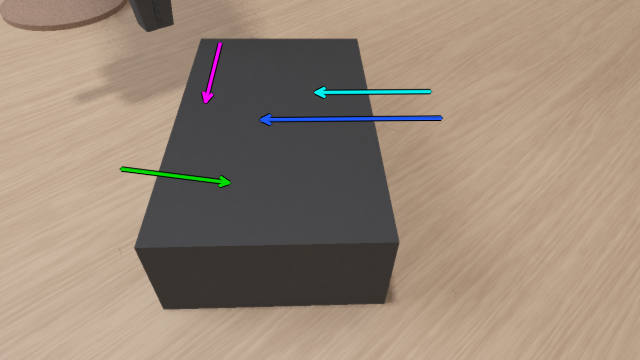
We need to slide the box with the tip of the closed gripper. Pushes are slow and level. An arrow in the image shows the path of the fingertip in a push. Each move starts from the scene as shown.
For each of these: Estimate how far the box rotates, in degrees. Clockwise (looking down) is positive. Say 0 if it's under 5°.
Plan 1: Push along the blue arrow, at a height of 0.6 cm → -41
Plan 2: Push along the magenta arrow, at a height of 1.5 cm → -12
